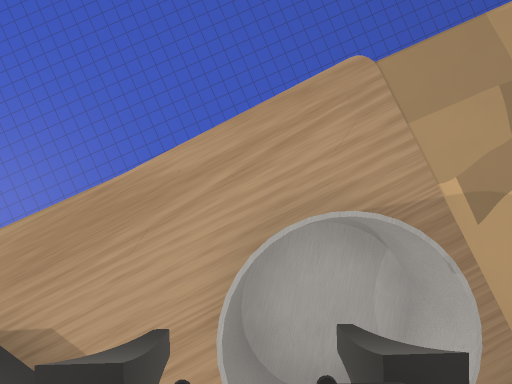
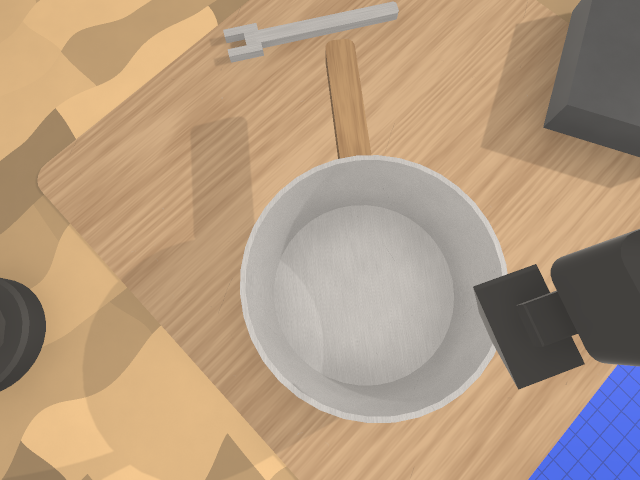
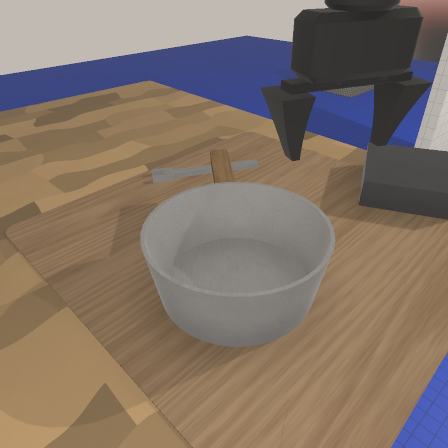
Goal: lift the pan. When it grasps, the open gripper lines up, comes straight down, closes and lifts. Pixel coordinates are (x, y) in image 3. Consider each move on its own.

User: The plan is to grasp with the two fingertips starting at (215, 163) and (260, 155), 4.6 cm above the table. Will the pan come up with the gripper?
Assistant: No

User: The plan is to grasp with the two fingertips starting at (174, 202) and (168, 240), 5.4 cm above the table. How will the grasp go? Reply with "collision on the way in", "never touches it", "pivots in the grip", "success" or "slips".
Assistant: pivots in the grip
